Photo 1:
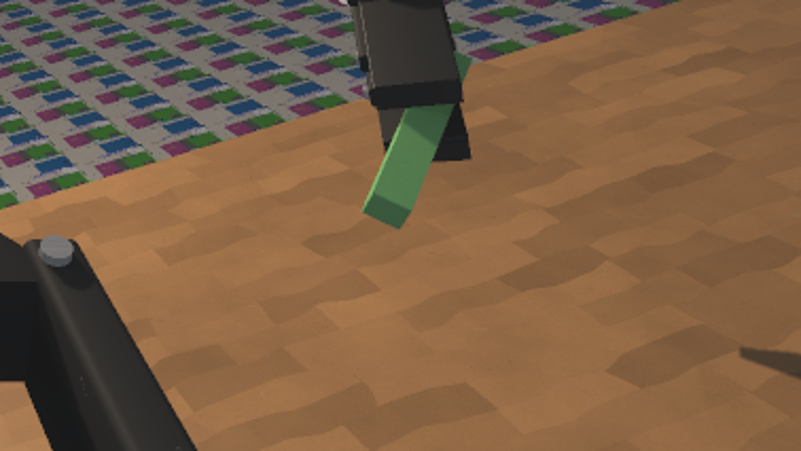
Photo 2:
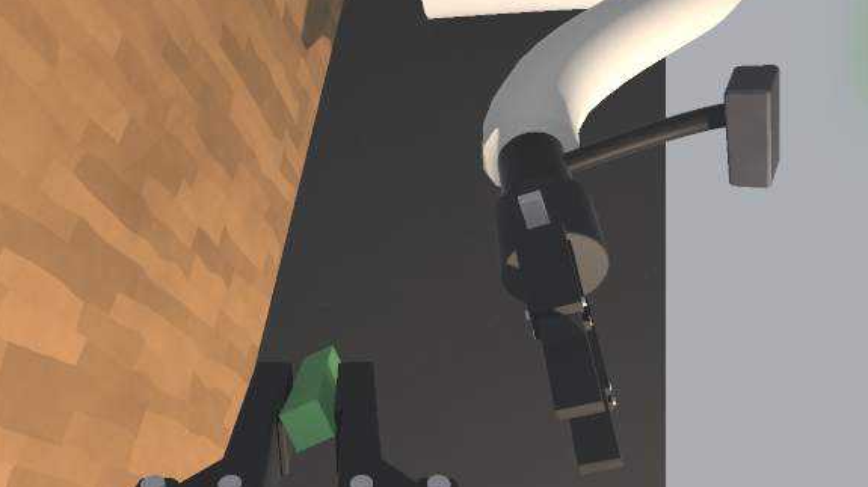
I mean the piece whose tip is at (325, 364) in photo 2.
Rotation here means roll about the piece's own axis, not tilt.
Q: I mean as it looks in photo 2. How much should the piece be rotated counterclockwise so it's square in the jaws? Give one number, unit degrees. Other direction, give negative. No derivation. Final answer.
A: -25

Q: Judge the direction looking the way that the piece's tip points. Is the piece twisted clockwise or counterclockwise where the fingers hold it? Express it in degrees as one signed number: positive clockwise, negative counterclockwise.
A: -25

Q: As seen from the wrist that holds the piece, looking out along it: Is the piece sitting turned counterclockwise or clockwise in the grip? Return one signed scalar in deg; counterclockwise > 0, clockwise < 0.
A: 25

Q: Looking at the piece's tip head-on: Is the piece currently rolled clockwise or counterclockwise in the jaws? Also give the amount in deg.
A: Clockwise, 25 degrees

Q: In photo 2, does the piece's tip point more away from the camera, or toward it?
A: Away
